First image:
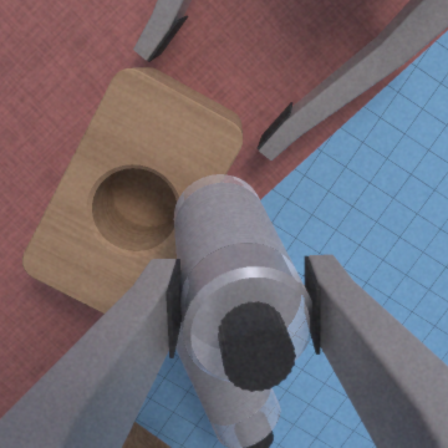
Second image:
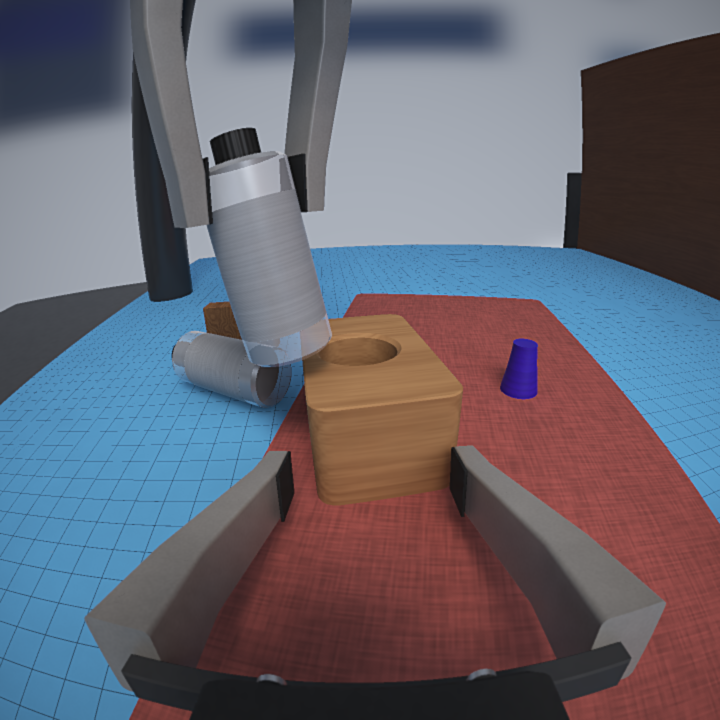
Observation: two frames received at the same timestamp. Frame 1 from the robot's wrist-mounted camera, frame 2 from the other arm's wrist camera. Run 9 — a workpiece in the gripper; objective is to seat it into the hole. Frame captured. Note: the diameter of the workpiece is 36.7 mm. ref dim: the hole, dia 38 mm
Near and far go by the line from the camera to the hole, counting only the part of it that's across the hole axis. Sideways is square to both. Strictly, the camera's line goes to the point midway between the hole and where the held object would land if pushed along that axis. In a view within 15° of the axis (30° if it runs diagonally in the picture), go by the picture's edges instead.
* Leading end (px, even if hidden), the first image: (217, 214)
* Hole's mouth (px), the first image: (134, 211)
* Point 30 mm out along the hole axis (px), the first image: (118, 234)
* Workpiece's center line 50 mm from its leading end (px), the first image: (235, 275)
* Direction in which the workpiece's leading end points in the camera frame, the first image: [-0.15, -0.28, 0.95]
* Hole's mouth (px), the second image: (358, 347)
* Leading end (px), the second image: (291, 349)
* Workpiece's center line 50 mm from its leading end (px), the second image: (257, 233)
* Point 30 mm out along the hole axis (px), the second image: (356, 287)
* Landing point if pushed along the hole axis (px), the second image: (293, 371)
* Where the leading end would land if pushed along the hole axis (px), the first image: (218, 207)

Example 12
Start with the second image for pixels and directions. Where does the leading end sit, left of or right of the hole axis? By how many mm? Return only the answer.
Left, 30.1 mm

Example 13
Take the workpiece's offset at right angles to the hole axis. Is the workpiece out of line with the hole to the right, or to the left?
left

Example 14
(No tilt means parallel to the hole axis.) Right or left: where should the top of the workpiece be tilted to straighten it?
right

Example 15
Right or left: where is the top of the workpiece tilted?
left

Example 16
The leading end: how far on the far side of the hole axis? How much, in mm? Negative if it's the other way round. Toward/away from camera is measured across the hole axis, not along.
-21.7

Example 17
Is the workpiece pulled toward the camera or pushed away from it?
pulled

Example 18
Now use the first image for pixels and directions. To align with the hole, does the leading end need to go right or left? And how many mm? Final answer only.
Left, 33.5 mm

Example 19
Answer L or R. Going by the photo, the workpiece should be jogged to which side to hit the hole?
L
